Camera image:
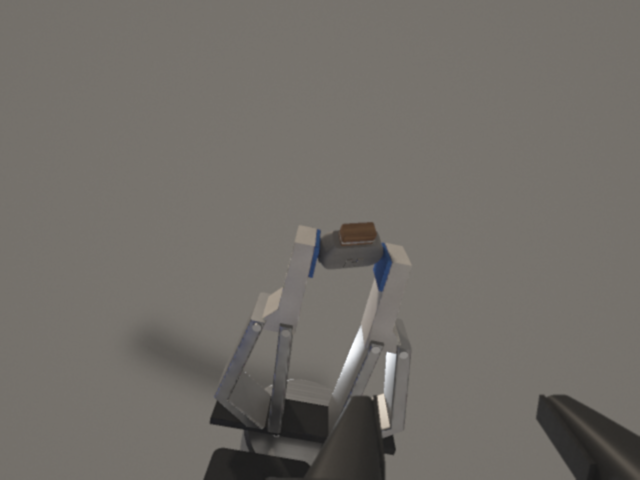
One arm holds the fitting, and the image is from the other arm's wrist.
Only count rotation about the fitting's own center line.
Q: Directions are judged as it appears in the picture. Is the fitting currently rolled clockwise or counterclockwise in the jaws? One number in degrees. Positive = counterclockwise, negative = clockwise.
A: +18
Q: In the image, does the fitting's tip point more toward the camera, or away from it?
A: toward
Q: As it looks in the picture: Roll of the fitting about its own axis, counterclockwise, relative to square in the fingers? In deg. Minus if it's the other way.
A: +18
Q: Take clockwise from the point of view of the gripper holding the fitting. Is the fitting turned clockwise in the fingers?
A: yes
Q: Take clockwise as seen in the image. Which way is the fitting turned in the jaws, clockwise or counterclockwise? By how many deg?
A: counterclockwise, 18 deg
